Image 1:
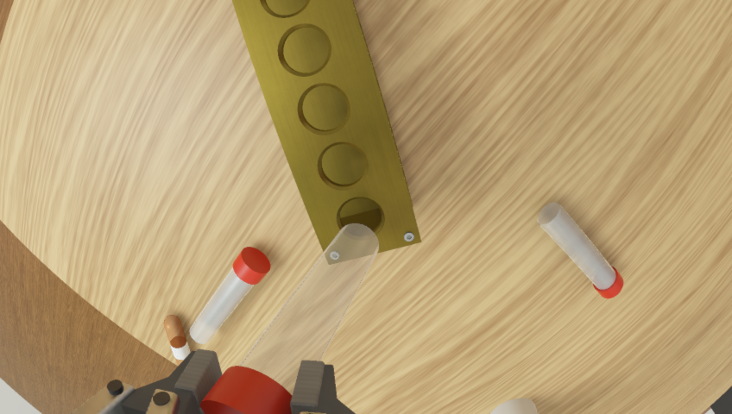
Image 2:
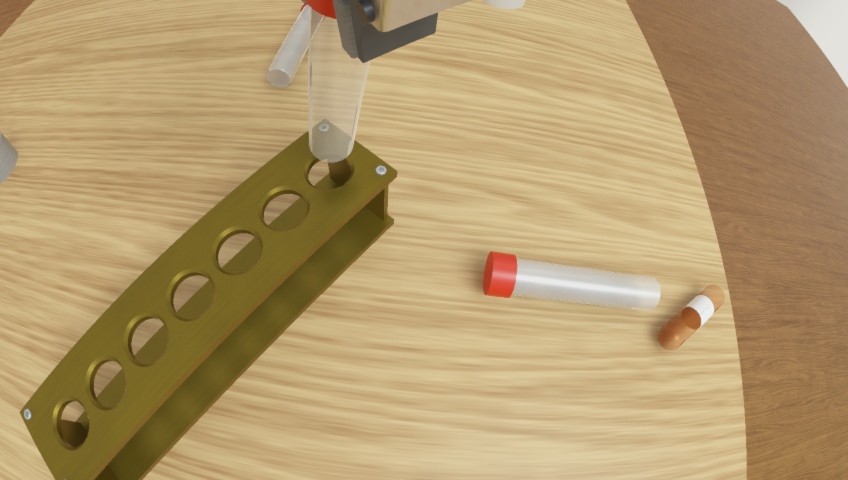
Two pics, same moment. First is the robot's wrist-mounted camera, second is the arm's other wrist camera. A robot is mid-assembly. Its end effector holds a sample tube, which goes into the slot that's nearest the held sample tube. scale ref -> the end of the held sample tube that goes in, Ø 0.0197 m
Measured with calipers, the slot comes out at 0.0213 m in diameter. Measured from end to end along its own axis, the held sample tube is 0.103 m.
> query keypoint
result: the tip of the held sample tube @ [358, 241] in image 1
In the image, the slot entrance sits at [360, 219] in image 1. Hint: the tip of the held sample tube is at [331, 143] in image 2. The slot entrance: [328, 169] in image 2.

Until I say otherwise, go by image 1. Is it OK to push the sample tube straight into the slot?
No. Tilt the sample tube's back end 15.0° right, pivoting on its tip. Move the sample tube 2.9 mm toward the camera. Then push it straight in.
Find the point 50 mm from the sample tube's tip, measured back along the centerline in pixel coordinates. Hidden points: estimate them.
[315, 309]
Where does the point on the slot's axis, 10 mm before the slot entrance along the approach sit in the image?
[359, 228]
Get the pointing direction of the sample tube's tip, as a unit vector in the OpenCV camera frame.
[0.27, -0.40, 0.88]
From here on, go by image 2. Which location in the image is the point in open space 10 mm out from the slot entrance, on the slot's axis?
[326, 156]
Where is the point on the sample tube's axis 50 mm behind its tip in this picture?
[337, 76]
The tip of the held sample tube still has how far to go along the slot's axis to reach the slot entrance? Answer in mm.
17.7 mm
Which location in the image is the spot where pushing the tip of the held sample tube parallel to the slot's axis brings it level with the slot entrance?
[334, 167]
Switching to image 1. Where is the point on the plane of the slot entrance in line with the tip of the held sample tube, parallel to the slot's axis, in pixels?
[360, 224]
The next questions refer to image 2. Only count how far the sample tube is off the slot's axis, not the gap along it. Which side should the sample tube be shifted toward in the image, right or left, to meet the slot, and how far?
Left, 2.8 mm
